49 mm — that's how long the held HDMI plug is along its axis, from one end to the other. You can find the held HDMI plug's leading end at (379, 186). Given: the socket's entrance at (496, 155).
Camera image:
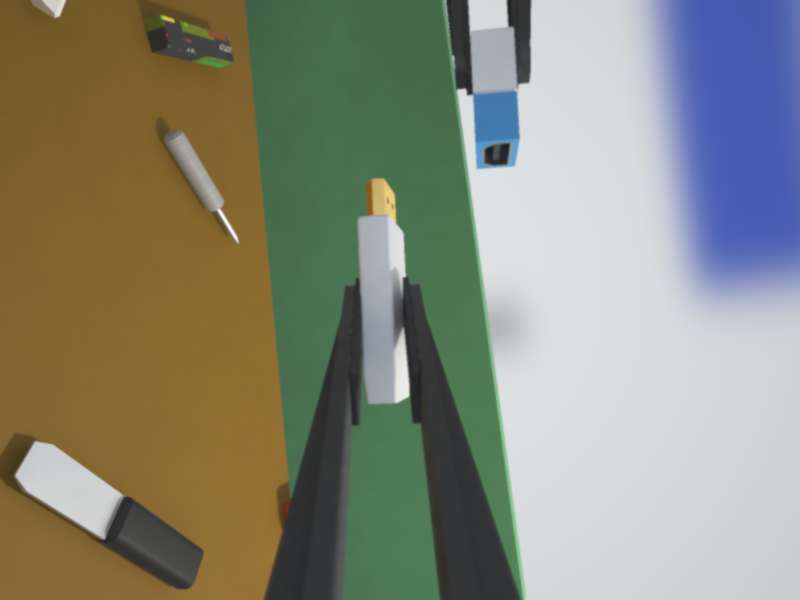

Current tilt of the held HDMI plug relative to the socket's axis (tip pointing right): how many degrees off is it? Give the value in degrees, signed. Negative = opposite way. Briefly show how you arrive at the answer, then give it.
Tip at (379, 186)
30 mm back along its center line: (385, 314)
If it were straight, that would be at (384, 314)
The difference has a component of 1.6 px right
At about 4.34 px/mm, that's 1.6 / 4.34 = 0.4 mm
Its tail end leans asin(0.4 / 30) = 1° that way, so its tip points left
=> -1
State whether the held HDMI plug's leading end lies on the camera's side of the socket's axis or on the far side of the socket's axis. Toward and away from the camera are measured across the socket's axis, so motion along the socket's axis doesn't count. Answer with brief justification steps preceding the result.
Tip at (379, 186), socket at (496, 155)
Gap along the axis ≈ 2.8 mm
Pushed straight in, it lands at (379, 174)
Its miss has a component of 13.3 px away from the camera
Scale that way ≈ 1.37 px/mm
Offset = 13.3 / 1.37 = 9.7 mm
=> Far side
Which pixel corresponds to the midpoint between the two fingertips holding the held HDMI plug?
(382, 299)
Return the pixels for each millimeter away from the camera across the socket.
1.6
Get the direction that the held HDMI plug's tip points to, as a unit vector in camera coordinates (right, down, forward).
[-0.05, -0.99, 0.10]
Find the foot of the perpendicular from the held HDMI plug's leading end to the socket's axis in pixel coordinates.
(497, 167)
